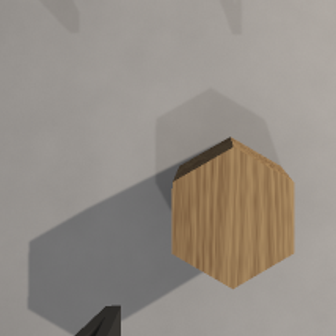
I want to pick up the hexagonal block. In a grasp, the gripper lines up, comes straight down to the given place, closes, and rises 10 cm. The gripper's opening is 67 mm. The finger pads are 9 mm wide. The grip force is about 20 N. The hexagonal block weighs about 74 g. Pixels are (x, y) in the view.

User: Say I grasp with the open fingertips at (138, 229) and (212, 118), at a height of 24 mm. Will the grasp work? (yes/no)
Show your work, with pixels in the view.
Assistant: Way in: clear.
The fingers overlap it by 20 mm from their tips.
They meet a corner or a slope.
That's too steep for friction to hold.
Answer: no
